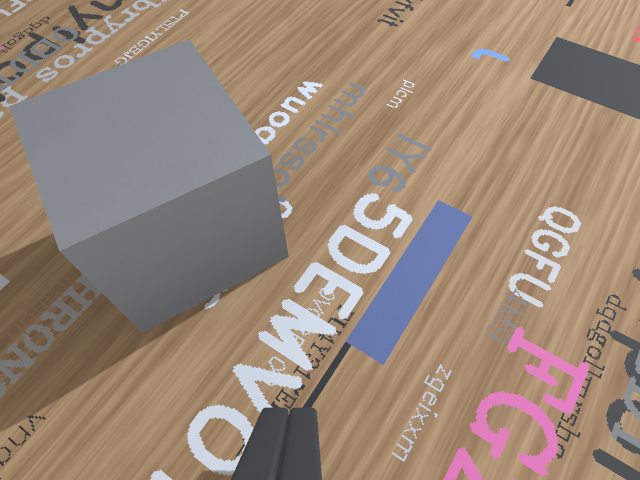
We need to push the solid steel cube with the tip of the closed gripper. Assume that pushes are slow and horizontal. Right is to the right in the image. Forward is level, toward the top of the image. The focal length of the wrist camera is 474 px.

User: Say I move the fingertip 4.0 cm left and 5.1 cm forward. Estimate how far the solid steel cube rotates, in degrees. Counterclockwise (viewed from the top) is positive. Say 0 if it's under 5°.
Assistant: -33

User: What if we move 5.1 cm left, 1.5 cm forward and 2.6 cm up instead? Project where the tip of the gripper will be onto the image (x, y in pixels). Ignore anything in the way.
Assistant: (17, 321)
